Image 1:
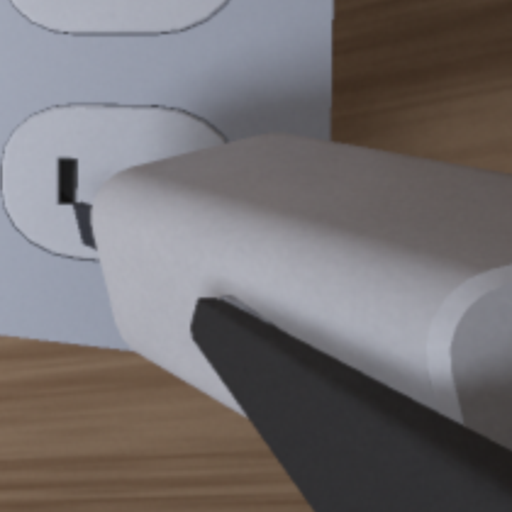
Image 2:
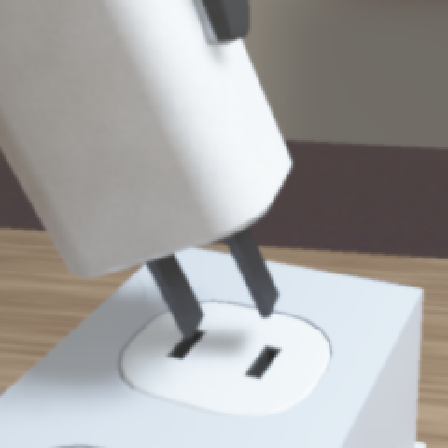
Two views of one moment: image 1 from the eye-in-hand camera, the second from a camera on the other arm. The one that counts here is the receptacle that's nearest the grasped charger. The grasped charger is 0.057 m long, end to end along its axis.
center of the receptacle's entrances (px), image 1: (115, 184)
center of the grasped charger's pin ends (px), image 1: (122, 211)
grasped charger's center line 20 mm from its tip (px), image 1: (238, 254)
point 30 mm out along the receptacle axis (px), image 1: (194, 241)
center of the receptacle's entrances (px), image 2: (224, 352)
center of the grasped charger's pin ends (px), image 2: (233, 318)
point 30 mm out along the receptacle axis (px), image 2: (201, 163)
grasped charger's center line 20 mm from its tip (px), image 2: (175, 198)
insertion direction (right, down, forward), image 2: [0.07, 0.85, 0.53]
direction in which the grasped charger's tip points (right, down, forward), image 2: [0.39, 0.85, 0.36]
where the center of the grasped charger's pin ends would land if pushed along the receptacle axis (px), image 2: (235, 340)
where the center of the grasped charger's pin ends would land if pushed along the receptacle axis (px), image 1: (114, 205)
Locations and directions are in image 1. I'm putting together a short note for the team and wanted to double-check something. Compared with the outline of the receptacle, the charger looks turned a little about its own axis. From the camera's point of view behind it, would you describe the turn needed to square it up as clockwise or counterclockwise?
Clockwise
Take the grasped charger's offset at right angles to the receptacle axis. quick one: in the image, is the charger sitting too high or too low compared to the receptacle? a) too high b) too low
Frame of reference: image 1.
b
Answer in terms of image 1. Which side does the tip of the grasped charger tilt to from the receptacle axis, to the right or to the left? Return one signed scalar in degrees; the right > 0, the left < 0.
-21
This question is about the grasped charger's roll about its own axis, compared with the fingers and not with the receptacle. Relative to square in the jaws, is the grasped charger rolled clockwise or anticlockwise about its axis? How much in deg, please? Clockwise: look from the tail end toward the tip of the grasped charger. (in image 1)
13 deg anticlockwise
